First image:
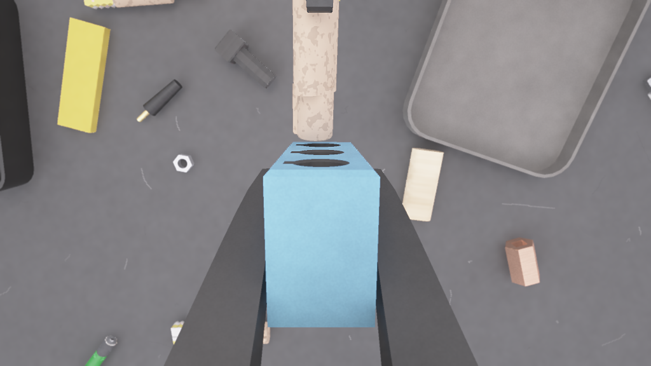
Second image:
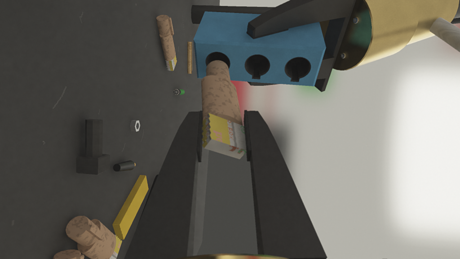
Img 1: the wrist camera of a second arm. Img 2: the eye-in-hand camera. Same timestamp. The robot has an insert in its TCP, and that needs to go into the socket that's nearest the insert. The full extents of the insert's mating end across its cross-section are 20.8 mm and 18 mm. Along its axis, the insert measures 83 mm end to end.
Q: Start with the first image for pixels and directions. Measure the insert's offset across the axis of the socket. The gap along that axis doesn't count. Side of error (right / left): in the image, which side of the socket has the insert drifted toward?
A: Left
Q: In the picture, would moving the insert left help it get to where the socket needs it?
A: No
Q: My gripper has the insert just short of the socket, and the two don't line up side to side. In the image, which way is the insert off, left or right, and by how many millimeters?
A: Left, 3.2 mm
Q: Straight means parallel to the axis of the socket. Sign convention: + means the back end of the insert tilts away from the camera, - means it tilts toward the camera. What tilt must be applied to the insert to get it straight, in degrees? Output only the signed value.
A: +12
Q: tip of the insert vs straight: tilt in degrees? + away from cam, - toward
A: +12°
